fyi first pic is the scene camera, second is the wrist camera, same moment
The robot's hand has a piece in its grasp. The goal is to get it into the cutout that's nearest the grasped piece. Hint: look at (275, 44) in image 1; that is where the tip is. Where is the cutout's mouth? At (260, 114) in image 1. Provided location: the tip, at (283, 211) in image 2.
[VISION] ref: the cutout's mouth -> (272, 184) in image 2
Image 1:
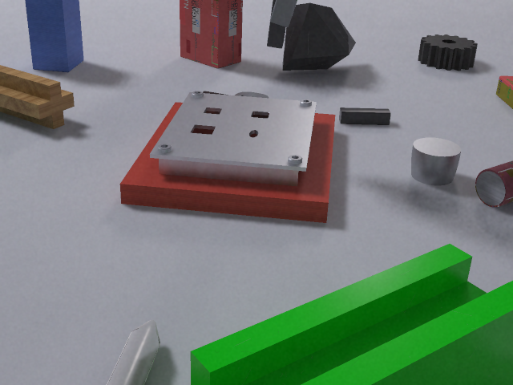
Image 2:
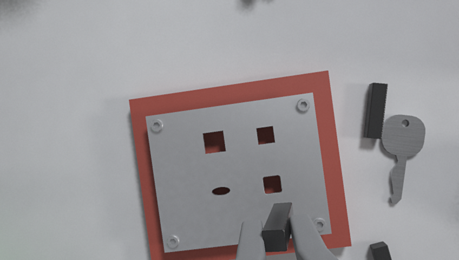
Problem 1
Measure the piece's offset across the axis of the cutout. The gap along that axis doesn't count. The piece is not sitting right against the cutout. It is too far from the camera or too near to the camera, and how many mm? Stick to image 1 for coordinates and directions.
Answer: Too far from the camera, by 1.9 mm.
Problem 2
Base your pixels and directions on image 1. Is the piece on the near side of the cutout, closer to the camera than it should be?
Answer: No
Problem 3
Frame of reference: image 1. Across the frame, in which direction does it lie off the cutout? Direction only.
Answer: right
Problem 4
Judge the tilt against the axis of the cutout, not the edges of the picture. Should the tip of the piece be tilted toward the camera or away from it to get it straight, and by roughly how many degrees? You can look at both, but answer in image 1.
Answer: Toward the camera, 12°
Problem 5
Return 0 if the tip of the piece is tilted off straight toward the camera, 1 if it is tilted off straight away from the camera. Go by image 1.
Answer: 1
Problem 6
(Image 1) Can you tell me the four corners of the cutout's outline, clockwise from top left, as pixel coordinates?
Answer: (253, 110), (269, 112), (267, 118), (250, 116)
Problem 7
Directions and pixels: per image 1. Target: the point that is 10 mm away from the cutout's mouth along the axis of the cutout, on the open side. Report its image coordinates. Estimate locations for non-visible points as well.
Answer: (261, 96)
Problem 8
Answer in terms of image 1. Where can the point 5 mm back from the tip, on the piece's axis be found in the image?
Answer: (276, 35)
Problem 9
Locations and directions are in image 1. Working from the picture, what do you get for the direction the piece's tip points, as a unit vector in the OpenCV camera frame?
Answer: [-0.11, 0.77, 0.63]
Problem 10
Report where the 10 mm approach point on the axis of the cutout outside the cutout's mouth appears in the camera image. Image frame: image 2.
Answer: (273, 188)
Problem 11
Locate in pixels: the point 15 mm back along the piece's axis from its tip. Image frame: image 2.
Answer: (279, 225)
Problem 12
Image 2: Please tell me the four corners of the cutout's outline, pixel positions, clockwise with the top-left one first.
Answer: (262, 177), (279, 174), (282, 192), (264, 194)
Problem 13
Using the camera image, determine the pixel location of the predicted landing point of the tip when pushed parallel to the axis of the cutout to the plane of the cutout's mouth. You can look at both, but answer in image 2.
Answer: (278, 195)
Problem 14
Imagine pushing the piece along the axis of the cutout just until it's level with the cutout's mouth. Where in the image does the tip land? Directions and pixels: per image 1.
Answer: (271, 113)
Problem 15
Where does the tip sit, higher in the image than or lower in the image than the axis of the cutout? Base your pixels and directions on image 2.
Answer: lower
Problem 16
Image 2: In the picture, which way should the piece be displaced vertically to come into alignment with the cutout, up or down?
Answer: Up
